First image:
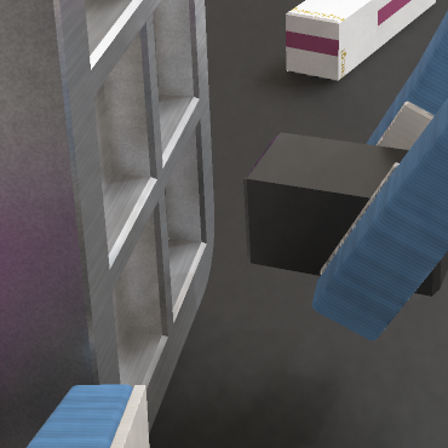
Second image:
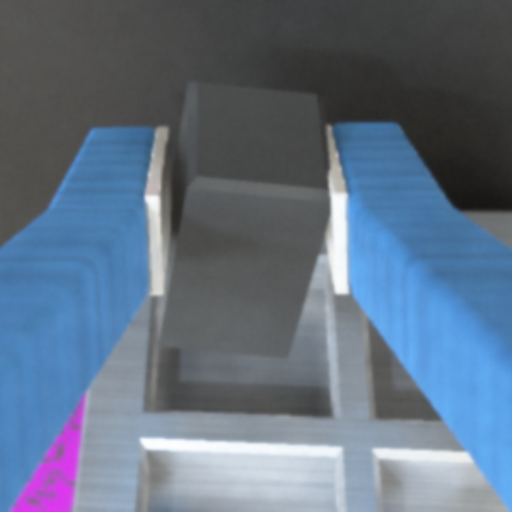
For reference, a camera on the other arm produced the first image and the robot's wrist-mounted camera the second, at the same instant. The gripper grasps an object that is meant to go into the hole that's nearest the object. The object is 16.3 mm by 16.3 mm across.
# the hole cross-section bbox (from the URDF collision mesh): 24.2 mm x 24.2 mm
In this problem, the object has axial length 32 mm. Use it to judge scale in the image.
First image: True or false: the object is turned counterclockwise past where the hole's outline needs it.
True
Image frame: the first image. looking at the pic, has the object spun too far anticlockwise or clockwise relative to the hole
anticlockwise
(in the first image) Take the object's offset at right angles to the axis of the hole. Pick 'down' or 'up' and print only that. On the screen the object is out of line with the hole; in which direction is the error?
up
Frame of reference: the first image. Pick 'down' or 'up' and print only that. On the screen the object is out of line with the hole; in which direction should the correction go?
down
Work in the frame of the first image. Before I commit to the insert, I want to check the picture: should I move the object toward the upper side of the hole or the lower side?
Move it toward the lower side in the picture.
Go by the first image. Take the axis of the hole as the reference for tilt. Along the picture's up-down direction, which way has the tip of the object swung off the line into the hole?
Upward
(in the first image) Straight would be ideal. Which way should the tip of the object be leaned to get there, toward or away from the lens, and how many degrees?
Toward the lens, 9°
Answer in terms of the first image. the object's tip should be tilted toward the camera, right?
yes
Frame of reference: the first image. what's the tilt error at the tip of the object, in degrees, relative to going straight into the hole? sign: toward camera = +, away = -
-9°
